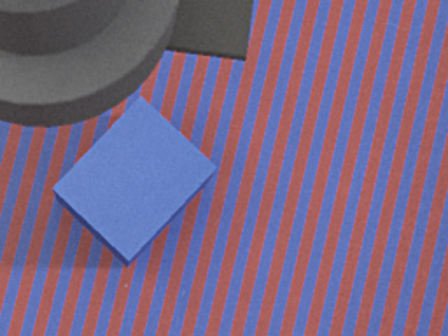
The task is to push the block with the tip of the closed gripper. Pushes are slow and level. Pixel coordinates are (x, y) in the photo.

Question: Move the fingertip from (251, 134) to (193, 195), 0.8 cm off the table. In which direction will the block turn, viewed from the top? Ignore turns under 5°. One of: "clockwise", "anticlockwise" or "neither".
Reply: clockwise
